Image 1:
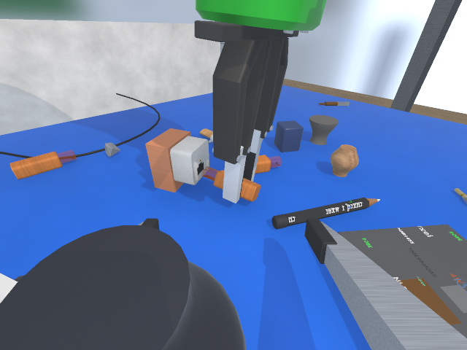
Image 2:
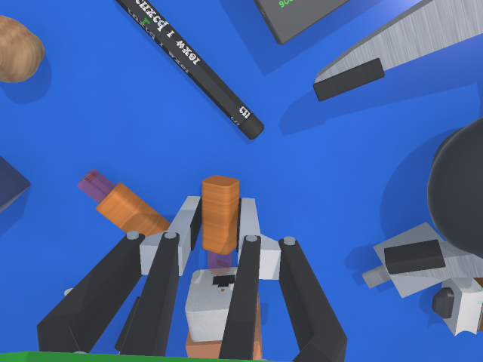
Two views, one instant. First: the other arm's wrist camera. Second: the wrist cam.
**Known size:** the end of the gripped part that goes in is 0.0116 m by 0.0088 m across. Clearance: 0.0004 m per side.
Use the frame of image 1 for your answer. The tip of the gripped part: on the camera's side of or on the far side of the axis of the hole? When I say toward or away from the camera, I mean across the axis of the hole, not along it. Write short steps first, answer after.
Image 1: leading end at x=205, y=171, hole at x=200, y=168
Image 2: leading end at x=219, y=270, hole at x=223, y=279
Let g be the gap along the axis, d the offset away from image 1's camera, and s the offset downward in image 1
s ≈ 2.2 mm
In image 1 it looks 5.0 mm out along the axis: 0.91 g + 0.41 d = 5.0
In image 2 it looks -1.5 mm across the axis (right is positive): -0.7 d + 0.72 s = -1.5
Solving: g = 3.5 mm, d = 4.4 mm
=> far side

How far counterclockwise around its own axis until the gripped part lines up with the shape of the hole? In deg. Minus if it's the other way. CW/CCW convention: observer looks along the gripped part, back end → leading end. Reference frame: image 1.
26

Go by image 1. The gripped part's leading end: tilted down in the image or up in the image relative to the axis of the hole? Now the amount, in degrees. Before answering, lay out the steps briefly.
Leading end at x=205, y=171
50 mm back along its center line: x=252, y=191
If it were straight, that would be at x=255, y=183
The difference has a component of 8.6 px down in the image
At about 1.12 px/mm, that's 8.6 / 1.12 = 7.7 mm
Its back end leans asin(7.7 / 50) = 9° that way, so its leading end points up in the image
=> 9 degrees up

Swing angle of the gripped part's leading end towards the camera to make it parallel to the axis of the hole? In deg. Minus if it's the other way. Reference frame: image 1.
3

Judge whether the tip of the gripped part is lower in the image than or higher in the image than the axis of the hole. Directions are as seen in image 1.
lower

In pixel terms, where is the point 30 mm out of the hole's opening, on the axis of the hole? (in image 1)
x=230, y=175

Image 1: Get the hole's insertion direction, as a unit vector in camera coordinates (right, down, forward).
[-0.94, -0.21, 0.28]

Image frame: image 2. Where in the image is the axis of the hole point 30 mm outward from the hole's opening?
x=216, y=234

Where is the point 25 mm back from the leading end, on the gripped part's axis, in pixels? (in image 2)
x=220, y=230

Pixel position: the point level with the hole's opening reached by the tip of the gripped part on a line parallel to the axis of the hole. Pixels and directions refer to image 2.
x=220, y=275

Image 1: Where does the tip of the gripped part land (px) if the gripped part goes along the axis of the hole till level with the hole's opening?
x=201, y=171
